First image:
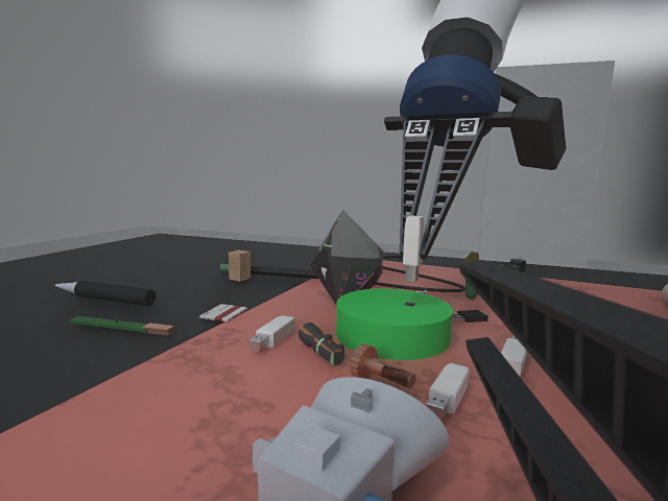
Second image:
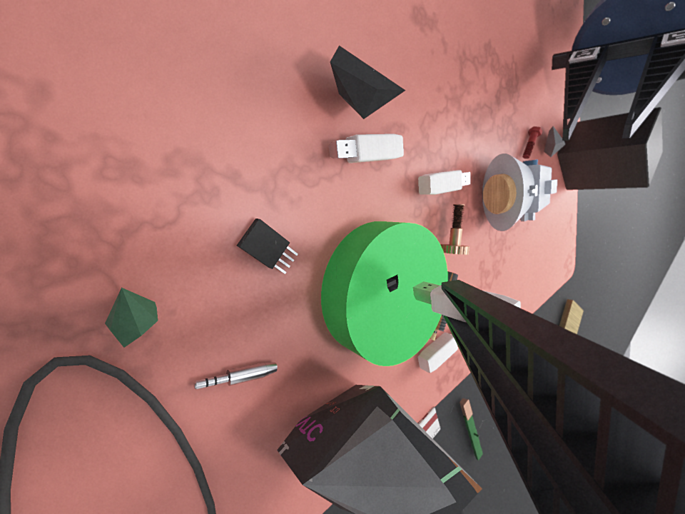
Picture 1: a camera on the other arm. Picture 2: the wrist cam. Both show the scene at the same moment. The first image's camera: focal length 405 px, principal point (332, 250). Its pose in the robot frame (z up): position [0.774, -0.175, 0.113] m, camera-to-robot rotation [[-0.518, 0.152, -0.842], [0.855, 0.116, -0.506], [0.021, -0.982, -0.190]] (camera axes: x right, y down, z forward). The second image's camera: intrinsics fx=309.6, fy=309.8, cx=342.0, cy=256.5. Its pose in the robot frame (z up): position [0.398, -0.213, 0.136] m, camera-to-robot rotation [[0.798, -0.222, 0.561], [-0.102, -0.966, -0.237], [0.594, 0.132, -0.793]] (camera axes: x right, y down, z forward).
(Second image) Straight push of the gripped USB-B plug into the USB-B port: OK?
Yes. It's lined up and straight, so push it straight in.
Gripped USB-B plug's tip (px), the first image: (411, 280)
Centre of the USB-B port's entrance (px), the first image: (409, 304)
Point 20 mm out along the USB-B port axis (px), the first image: (411, 276)
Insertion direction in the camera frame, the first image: [-0.02, 0.98, 0.19]
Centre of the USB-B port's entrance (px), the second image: (392, 283)
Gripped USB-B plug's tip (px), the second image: (418, 290)
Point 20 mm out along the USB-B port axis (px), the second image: (422, 292)
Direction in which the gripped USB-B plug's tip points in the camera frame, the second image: [-0.59, -0.13, 0.79]
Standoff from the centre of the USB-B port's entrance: 17 mm
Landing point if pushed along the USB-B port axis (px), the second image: (392, 283)
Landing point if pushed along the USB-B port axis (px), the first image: (409, 304)
